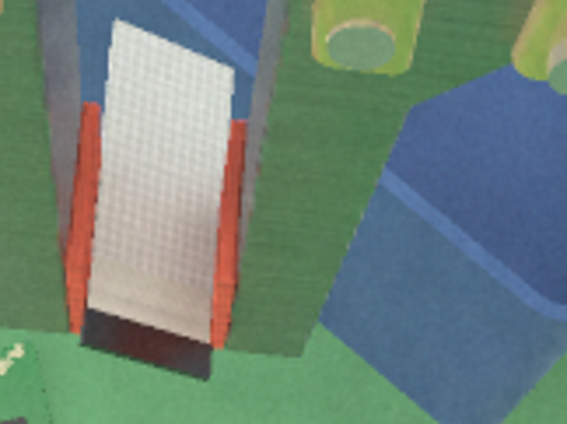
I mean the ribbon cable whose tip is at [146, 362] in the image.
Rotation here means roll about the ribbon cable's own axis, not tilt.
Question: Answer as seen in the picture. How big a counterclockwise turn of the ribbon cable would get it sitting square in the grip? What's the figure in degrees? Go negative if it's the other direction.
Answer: 25

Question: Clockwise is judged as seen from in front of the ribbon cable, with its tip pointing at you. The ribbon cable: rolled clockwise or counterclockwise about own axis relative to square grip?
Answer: Clockwise

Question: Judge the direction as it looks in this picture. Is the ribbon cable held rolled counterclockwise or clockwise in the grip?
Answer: Clockwise

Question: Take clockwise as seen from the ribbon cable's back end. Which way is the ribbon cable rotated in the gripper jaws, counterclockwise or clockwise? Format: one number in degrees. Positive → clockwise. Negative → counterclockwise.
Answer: -25
